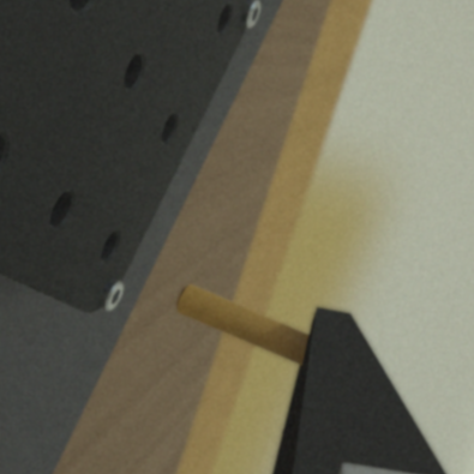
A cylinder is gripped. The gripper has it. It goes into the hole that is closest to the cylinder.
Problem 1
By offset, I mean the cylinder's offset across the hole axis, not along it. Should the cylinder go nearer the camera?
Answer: No
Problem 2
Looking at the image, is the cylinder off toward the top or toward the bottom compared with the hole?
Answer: It's off toward the bottom of the image.
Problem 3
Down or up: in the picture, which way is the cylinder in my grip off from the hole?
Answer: down
